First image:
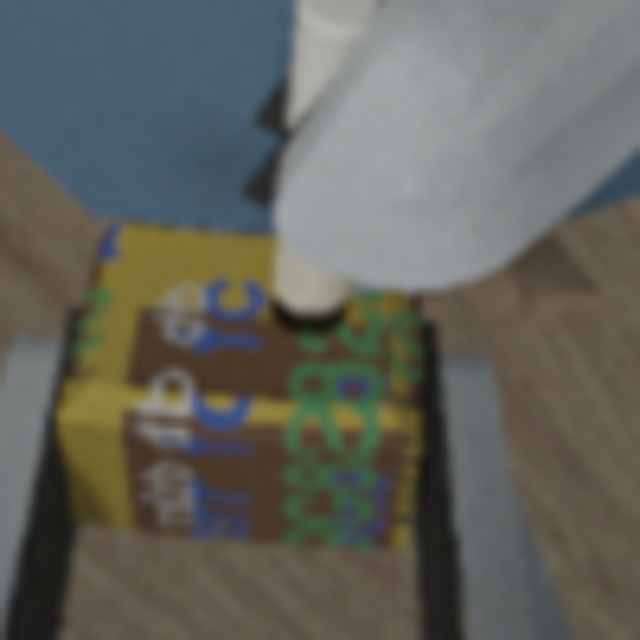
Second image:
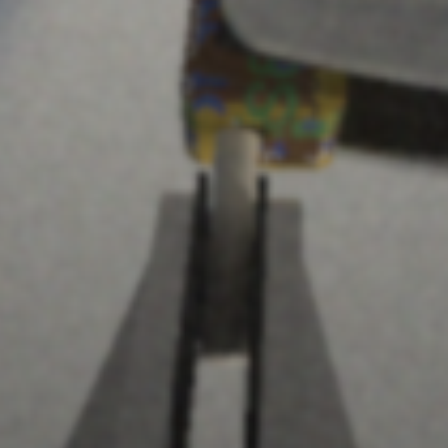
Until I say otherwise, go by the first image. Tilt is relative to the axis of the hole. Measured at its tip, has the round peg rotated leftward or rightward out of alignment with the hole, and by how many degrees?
Leftward, 2.5°

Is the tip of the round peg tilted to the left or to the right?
The tip is tilted to the left.

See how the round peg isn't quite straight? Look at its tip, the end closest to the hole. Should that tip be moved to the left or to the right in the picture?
Right

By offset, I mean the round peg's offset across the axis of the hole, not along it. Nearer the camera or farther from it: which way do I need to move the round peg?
Nearer the camera.

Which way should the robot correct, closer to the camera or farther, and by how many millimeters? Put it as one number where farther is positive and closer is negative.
-1.6 mm
